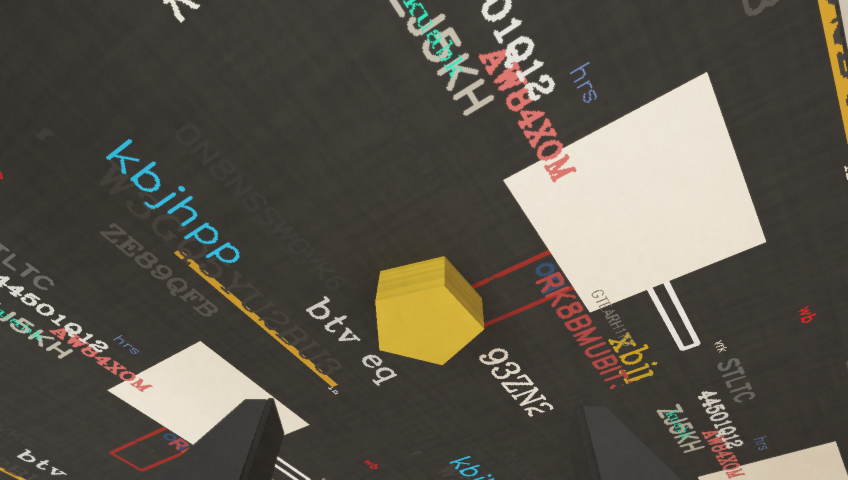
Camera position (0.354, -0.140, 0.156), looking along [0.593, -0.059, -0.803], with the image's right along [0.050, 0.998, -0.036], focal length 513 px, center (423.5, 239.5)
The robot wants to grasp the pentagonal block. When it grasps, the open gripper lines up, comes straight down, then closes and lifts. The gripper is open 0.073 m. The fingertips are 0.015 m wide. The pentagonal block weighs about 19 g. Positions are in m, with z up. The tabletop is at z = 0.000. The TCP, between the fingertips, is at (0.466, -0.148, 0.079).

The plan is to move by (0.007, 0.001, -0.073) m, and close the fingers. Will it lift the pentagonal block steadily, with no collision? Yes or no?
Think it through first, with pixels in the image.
Open fingertips: (338, 257) and (533, 259)
Their height above the table: 0.006 m
Way in: clear.
The fingers overlap it by 0.012 m from their tips.
They meet a corner or a slope.
That's too steep for friction to hold.
Answer: No
